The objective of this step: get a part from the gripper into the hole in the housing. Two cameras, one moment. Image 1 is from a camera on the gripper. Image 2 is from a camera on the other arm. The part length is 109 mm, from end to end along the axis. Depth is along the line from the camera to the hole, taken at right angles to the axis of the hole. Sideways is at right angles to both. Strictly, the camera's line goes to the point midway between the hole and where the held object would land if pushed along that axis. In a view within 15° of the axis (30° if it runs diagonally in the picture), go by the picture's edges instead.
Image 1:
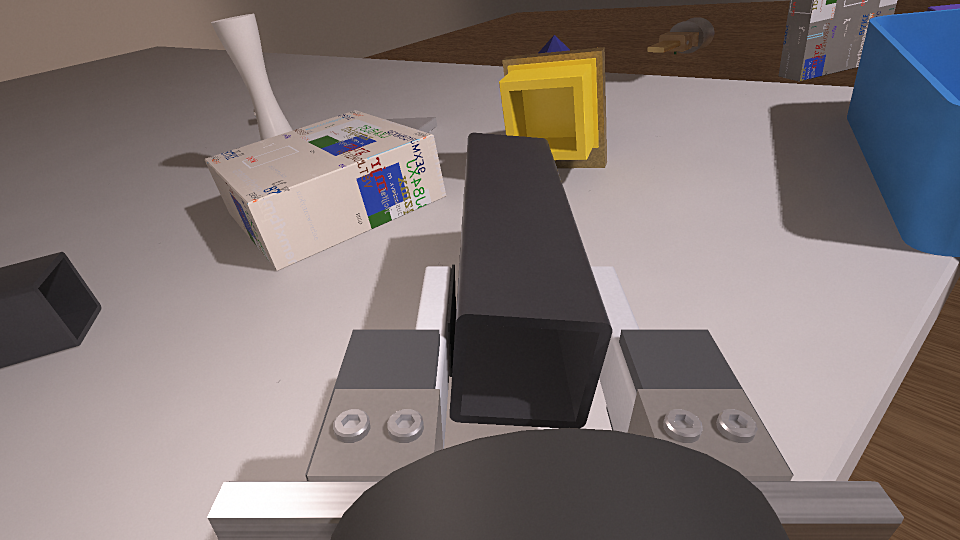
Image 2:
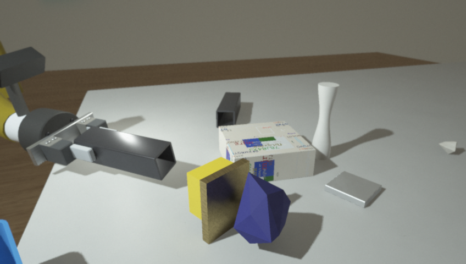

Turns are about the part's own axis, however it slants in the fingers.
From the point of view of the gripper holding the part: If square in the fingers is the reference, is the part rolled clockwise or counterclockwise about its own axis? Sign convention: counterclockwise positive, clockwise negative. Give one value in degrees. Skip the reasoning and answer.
-4.7
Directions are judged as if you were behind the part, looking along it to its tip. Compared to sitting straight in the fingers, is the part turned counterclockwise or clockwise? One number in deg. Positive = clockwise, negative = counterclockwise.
4.7
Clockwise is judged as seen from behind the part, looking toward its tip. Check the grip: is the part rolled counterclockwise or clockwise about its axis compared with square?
Clockwise
